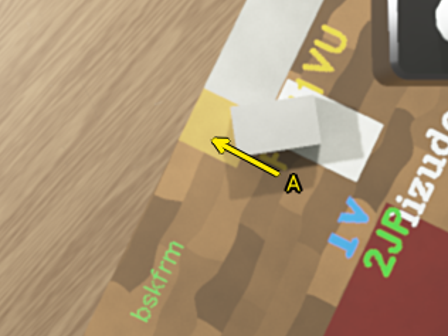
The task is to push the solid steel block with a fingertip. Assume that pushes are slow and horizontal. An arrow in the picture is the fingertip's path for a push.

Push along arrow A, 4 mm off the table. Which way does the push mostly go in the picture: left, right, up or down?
left

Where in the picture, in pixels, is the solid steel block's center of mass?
(276, 125)

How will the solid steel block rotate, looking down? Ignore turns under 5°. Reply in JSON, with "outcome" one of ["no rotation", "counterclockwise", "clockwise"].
{"outcome": "clockwise"}
